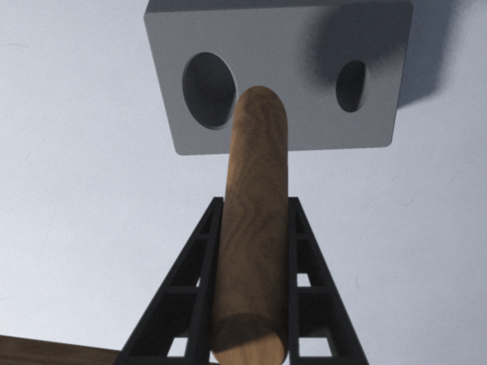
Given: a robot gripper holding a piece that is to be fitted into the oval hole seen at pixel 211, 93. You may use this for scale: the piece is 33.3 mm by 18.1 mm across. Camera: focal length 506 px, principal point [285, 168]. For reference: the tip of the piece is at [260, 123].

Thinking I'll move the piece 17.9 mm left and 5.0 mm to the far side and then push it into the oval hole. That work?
No. Swing the piece's back end 2° to the near side, pivoting on its tip. Then make that move, and slide it straight in.

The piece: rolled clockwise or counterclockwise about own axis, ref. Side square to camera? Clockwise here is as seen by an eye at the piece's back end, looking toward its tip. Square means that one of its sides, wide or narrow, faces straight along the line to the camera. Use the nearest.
Counterclockwise
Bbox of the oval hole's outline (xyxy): [184, 53, 236, 128]
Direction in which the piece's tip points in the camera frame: [0.00, -0.72, 0.69]
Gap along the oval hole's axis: 21.6 mm
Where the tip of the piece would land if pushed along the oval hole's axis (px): [260, 85]
